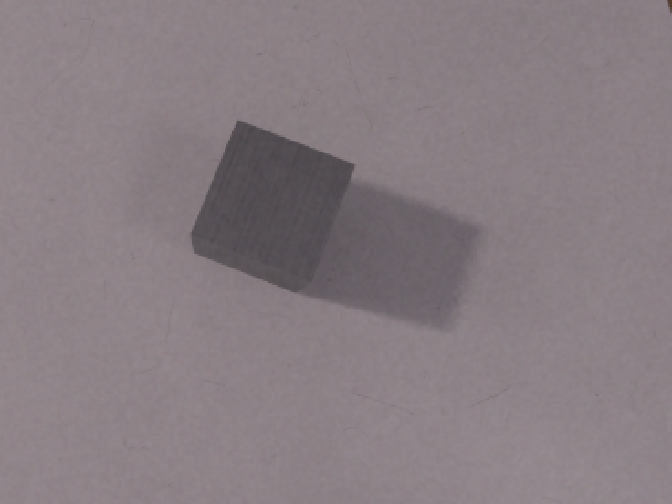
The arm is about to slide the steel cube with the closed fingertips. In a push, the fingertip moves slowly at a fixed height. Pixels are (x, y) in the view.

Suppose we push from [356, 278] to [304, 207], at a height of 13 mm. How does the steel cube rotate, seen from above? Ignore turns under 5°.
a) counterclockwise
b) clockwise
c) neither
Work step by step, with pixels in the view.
In the view, it goes mostly up.
The center of mass is at [268, 212]. Projected to the push's height, it's at [266, 216].
The push's line passes right of the center of mass.
Pushing up, right of the center of mass, turns it counterclockwise.
Answer: a
